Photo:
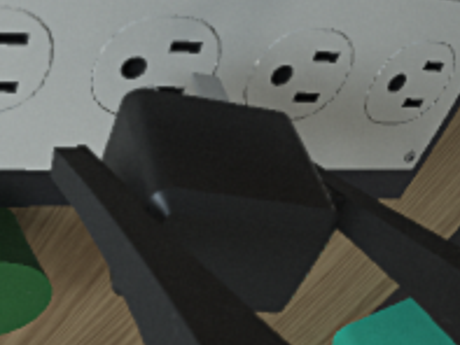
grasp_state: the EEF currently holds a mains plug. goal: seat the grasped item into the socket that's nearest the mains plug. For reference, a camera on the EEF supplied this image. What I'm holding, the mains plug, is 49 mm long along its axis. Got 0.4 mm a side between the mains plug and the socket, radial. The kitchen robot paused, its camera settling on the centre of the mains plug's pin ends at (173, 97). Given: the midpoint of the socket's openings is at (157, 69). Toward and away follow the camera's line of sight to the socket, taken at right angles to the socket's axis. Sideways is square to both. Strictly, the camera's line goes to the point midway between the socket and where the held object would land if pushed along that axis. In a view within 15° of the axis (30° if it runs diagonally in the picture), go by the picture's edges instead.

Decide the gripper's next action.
Tilt the mains plug's back end 4 degrees to the right and 10 degrees away from the viewer, pivoting on its tip. Shift the mains plug 2.2 mm toward the viewer. Then guide it straight in.
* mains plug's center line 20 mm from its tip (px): (195, 156)
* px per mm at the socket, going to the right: 4.4
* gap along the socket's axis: 7.6 mm
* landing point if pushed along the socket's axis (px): (162, 74)
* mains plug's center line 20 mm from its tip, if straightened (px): (206, 164)
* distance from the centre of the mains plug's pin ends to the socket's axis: 2.2 mm
